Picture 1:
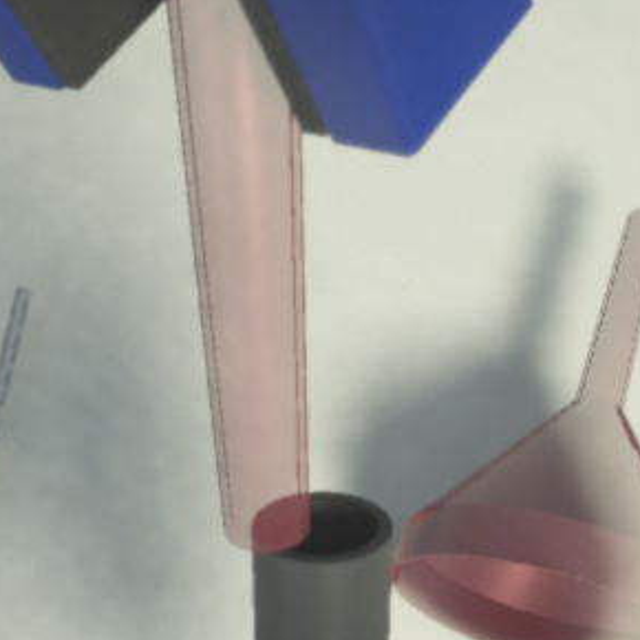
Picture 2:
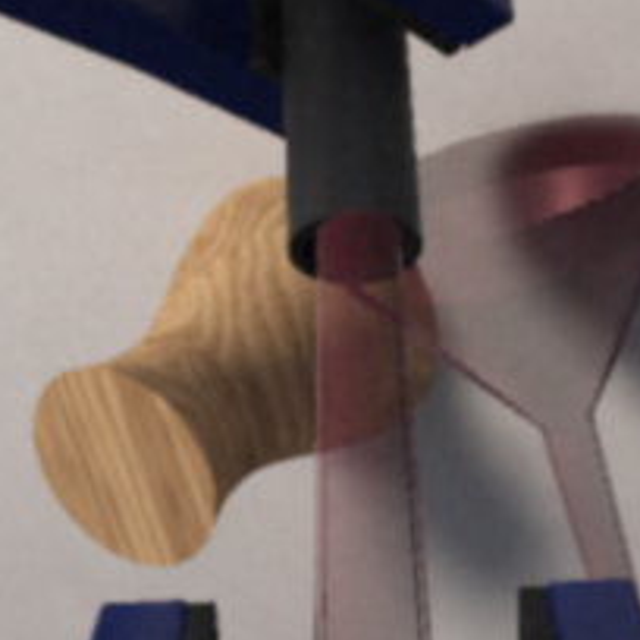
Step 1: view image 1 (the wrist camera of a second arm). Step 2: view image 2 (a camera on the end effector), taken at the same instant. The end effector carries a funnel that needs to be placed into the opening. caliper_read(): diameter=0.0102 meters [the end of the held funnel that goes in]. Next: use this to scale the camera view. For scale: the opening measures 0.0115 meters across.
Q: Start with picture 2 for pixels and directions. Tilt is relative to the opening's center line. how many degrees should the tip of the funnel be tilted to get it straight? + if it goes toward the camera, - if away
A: +3°

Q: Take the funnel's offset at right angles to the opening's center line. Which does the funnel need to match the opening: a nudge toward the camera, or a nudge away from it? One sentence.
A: It needs a nudge away from the camera.

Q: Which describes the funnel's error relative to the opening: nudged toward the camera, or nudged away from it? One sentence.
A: It's nudged toward the camera.

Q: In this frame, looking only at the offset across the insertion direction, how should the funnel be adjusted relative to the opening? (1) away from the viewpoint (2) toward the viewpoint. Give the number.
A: 1
